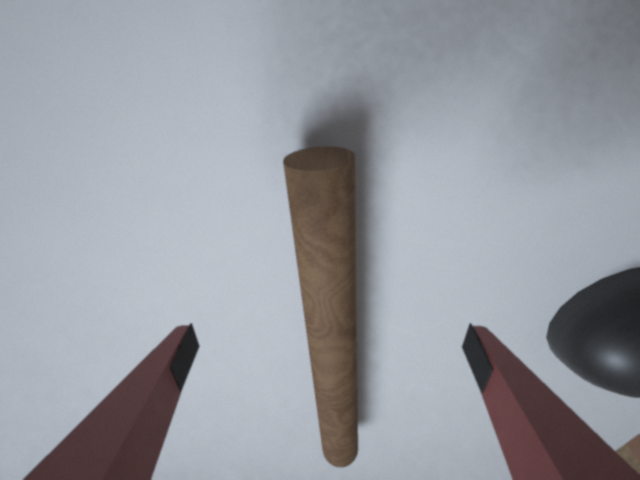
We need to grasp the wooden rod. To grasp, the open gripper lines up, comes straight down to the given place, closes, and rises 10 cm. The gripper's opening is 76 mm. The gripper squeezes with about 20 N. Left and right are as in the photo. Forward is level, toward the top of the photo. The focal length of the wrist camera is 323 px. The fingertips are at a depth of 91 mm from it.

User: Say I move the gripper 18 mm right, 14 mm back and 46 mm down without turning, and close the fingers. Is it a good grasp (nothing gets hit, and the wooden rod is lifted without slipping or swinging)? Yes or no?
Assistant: Yes
